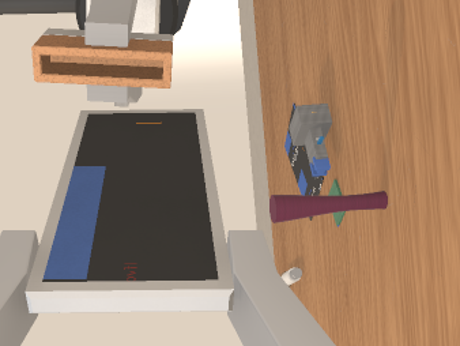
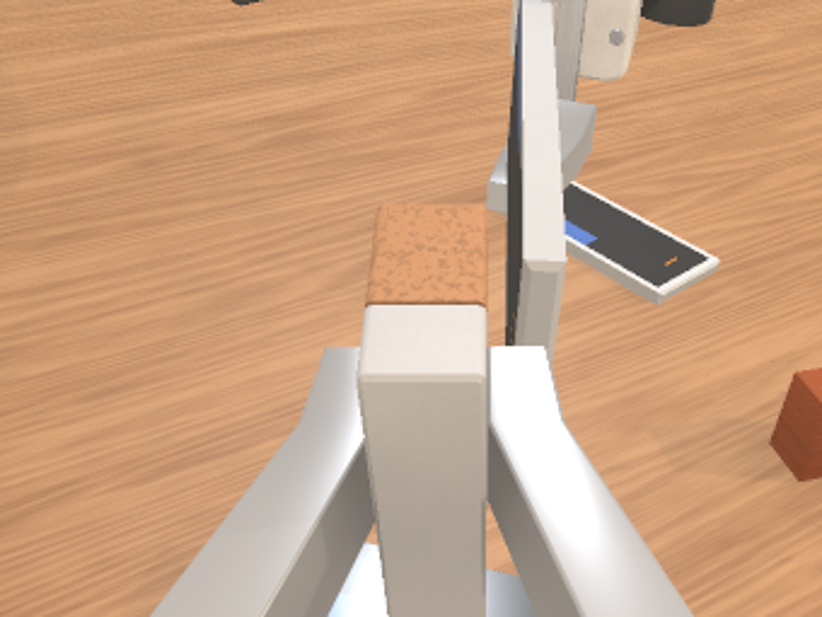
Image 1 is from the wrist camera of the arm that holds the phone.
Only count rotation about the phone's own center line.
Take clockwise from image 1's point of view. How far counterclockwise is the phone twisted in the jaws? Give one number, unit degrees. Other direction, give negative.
1
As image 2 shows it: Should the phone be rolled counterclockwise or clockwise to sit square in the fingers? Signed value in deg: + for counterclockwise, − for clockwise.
1
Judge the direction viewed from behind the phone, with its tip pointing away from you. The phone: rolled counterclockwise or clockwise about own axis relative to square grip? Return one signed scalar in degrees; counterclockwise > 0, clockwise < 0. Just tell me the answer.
1
